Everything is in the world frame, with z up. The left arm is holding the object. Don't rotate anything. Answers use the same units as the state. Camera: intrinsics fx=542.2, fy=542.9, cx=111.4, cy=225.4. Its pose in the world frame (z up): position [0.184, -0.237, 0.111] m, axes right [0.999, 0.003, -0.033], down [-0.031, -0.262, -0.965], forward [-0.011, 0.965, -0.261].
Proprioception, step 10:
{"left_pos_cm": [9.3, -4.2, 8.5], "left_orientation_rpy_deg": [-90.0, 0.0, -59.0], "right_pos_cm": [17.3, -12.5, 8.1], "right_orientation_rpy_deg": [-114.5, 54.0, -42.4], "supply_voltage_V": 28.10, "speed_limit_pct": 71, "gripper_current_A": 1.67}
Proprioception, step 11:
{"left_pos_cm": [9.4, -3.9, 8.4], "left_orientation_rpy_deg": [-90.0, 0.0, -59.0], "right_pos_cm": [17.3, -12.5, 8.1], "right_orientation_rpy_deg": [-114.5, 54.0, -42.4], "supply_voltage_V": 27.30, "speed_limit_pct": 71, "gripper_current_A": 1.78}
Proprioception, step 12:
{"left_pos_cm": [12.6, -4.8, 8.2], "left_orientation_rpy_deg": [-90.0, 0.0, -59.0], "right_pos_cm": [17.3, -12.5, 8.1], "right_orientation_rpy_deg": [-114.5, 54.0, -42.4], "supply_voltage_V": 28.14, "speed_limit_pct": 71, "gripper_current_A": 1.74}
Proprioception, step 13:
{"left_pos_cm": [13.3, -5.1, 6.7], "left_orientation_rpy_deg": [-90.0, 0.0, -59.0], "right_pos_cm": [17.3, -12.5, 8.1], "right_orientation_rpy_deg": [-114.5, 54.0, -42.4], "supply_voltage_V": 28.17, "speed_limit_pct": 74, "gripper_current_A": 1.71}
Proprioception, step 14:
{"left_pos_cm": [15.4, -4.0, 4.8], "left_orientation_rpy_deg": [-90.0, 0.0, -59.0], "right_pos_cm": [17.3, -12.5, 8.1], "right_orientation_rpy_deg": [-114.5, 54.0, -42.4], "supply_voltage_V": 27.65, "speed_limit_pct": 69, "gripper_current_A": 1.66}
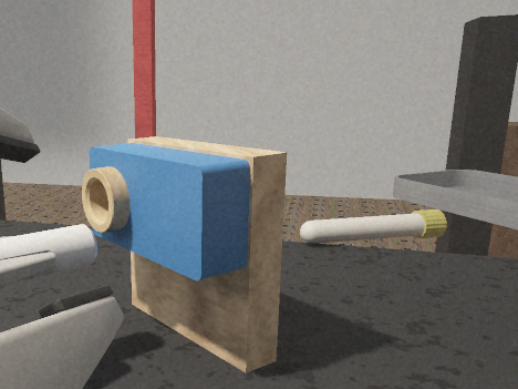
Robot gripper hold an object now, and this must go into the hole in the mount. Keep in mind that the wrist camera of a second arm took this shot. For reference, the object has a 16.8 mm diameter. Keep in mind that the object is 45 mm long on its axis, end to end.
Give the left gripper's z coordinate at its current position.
4.8
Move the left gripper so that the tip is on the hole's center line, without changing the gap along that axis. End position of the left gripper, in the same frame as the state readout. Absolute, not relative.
[14.9, -3.1, 6.2]
